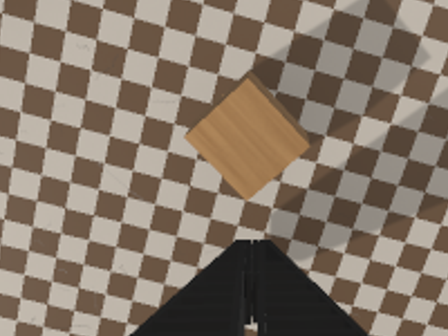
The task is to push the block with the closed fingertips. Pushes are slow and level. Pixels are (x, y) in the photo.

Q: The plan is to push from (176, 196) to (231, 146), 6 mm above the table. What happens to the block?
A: It slides along with almost no turn.
